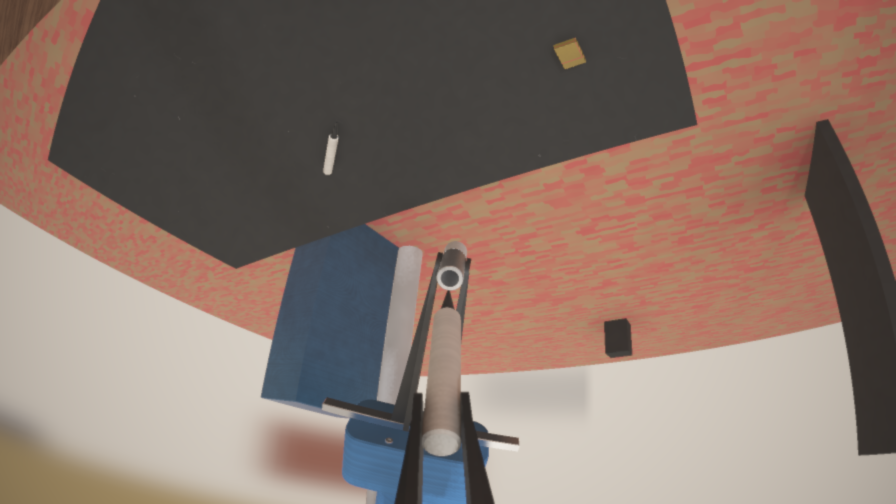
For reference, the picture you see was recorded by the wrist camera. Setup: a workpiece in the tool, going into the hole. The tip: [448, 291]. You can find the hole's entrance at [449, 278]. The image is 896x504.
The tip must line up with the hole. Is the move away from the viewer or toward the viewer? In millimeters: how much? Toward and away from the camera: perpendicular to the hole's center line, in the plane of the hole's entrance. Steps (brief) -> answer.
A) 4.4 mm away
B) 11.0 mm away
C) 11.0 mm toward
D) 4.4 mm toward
Tip at [448, 291], hole at [449, 278]
Gap along the axis ≈ 6.2 mm
Pushed straight in, it lands at [449, 286]
Its miss has a component of 7.9 px away from the viewer
Scale that way ≈ 1.8 px/mm
Offset = 7.9 / 1.8 = 4.4 mm
Final answer: D
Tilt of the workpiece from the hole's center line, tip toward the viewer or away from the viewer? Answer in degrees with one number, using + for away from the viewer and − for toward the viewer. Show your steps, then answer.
Tip at [448, 291]
50 mm back along its center line: [445, 349]
If it were straight, that would be at [437, 345]
The difference has a component of 2.2 px away from the viewer
At about 2.13 px/mm, that's 2.2 / 2.13 = 1.0 mm
Its back end leans asin(1.0 / 50) = 1° that way, so its tip points toward the viewer
Final answer: -1
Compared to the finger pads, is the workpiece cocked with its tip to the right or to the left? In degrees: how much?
Right, 3°
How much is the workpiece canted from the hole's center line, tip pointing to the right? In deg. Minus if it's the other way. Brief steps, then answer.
Tip at [448, 291]
50 mm back along its center line: [445, 349]
If it were straight, that would be at [437, 345]
The difference has a component of 9.2 px to the right
At about 2.56 px/mm, that's 9.2 / 2.56 = 3.6 mm
Its back end leans asin(3.6 / 50) = 4° that way, so its tip points to the left
Final answer: -4
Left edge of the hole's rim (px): [440, 276]
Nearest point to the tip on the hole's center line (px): [448, 283]
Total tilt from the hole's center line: 4°
